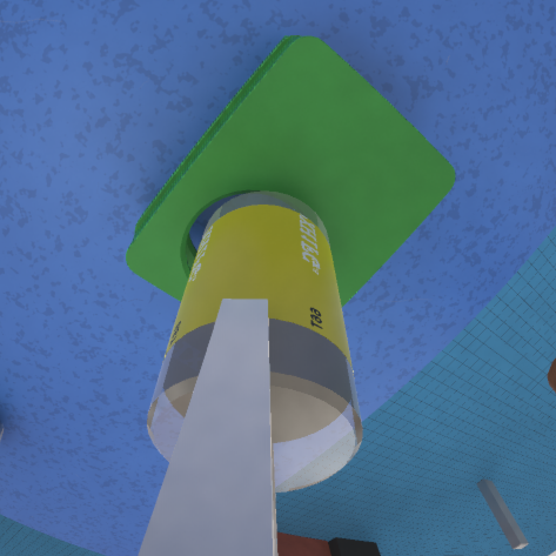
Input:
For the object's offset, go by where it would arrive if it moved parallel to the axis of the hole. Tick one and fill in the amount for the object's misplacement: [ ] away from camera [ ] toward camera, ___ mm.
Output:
Toward camera, 4.5 mm
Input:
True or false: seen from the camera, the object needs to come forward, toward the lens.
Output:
False
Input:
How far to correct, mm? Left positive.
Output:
7.4 mm
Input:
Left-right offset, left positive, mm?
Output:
-7.4 mm
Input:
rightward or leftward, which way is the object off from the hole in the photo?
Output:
rightward
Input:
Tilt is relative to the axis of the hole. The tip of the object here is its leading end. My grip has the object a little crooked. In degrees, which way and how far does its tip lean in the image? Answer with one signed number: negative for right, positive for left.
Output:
-9°
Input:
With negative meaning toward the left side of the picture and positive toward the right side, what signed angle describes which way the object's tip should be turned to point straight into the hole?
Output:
-9°
